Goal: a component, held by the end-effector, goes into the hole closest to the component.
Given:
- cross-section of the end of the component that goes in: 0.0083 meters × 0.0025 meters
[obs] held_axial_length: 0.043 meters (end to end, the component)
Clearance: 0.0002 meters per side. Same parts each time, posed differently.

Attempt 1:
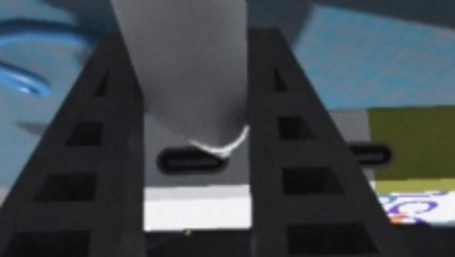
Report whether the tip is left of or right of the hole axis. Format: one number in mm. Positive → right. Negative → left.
1.8

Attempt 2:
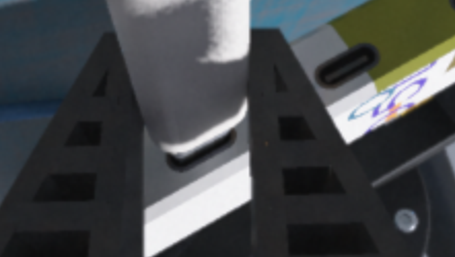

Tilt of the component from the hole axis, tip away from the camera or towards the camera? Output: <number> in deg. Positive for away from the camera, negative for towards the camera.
0

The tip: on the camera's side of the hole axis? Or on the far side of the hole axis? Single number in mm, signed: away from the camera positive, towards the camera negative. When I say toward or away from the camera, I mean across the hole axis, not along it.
0.0

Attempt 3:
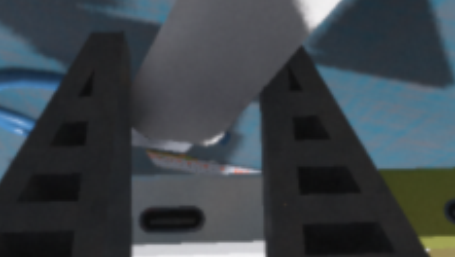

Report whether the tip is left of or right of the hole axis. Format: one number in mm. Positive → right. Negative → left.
0.9

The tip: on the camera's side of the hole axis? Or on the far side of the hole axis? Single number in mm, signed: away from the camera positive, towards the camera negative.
3.3

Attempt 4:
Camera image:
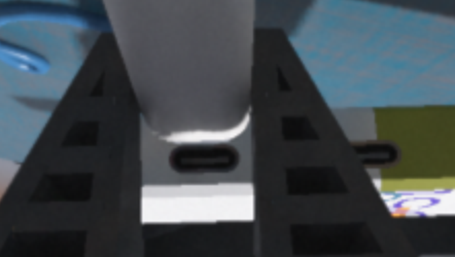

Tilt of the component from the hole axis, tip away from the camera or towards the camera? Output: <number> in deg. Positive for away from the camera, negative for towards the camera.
0

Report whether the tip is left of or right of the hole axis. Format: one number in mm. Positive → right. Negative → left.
-0.1

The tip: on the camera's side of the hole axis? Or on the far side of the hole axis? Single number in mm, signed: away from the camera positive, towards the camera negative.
0.0

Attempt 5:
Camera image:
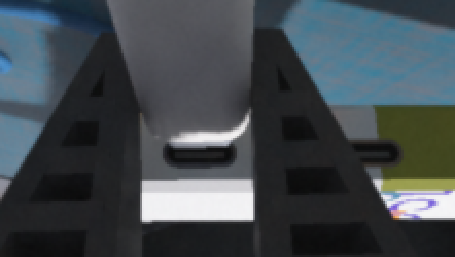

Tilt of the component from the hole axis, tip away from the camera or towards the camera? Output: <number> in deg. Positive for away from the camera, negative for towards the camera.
-1

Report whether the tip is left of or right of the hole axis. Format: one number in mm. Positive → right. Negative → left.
-0.1

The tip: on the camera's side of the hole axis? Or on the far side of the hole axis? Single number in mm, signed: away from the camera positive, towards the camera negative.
-0.1

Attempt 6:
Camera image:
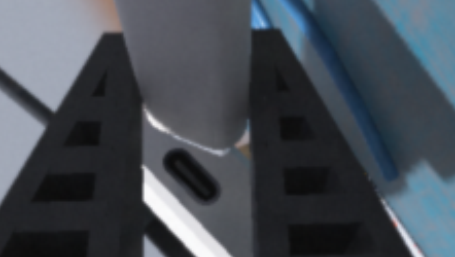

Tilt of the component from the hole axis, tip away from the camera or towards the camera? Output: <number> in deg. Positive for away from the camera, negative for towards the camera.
0

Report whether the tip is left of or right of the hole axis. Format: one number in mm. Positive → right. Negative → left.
1.8

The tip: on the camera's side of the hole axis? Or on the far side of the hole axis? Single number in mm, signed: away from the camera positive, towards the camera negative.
1.4

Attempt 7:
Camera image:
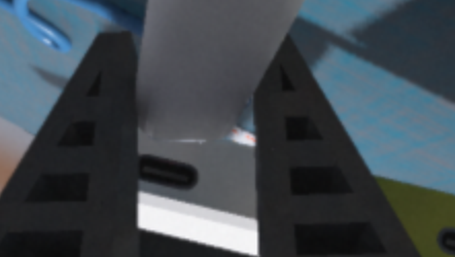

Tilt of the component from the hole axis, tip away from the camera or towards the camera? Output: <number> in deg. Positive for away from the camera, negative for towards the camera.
2

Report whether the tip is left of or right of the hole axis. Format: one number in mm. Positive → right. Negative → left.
1.9

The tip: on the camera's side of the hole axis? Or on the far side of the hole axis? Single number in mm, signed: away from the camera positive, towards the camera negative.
0.2

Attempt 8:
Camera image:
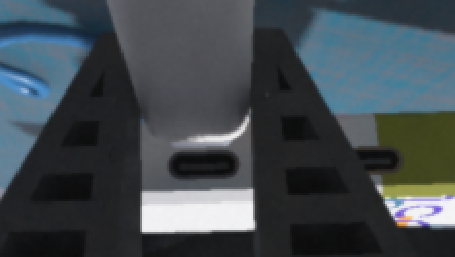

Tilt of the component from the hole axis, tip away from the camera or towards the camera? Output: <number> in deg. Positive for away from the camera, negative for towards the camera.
0

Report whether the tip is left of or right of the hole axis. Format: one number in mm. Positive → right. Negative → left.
0.0

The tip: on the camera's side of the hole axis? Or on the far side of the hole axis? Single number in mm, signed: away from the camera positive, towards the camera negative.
0.0
